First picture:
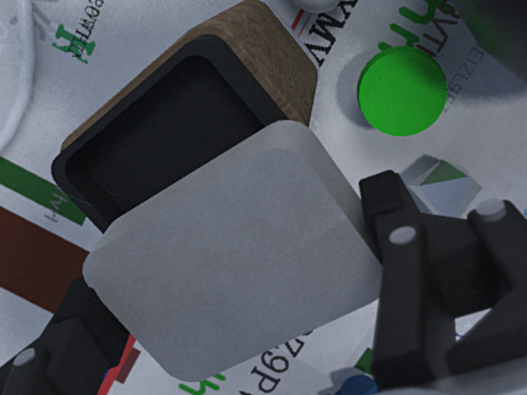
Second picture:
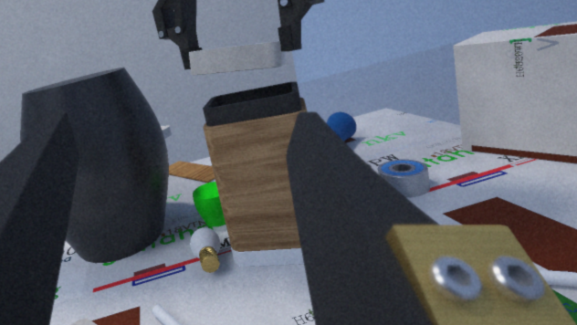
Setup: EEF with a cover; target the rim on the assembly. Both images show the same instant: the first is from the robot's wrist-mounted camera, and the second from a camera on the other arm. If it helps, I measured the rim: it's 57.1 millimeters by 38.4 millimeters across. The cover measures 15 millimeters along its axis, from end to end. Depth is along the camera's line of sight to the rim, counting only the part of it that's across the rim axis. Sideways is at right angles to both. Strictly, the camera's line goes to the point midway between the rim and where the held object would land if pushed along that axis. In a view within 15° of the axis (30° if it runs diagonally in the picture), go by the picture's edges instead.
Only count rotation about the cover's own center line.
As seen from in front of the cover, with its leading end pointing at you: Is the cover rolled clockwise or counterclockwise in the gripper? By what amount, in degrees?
12.1° clockwise

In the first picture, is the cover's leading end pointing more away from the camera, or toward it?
Away

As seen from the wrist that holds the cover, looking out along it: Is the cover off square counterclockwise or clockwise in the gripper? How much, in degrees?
12.1° counterclockwise
